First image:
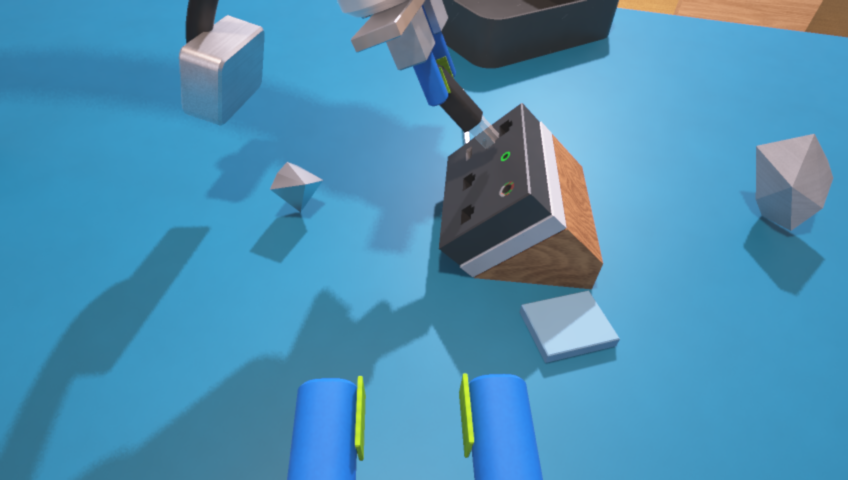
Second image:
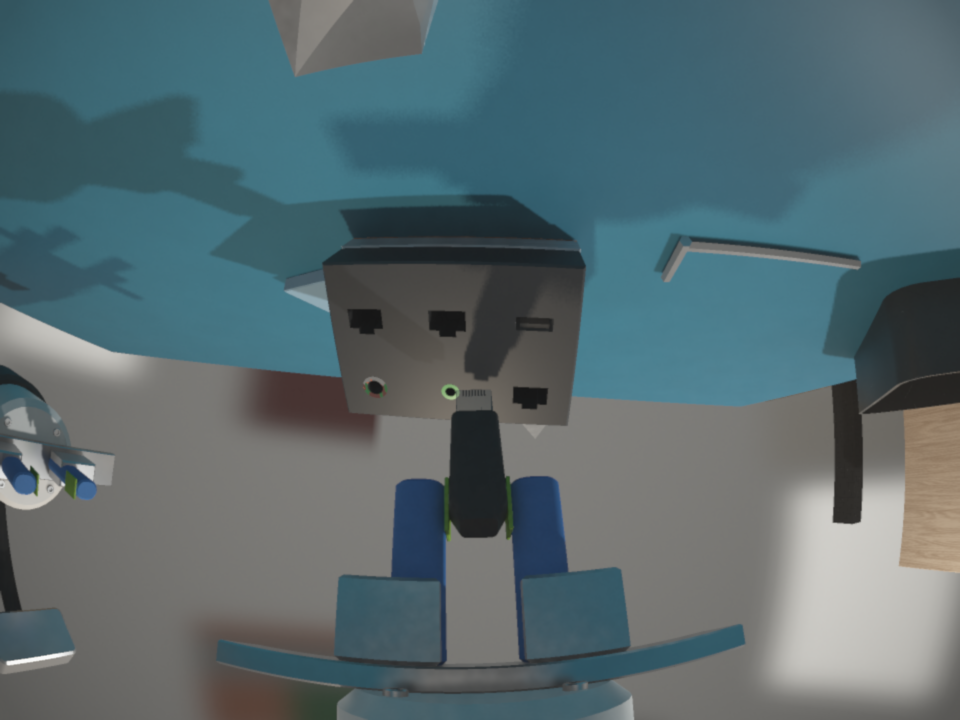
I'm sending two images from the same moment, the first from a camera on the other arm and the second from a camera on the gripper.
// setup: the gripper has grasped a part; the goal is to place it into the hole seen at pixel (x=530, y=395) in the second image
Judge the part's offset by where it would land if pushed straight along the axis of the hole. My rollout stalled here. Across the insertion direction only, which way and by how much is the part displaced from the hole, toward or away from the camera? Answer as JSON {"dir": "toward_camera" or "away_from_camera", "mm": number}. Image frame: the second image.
{"dir": "toward_camera", "mm": 2.6}

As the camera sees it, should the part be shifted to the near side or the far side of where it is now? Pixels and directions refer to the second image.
the far side

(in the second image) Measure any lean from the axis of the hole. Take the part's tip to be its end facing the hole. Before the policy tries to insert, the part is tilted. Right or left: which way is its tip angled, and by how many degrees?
Left, 8 degrees

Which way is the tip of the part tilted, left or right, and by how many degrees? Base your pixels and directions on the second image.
Left, 8 degrees

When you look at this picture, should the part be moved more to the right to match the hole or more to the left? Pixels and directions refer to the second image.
right

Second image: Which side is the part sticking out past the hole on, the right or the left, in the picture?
left
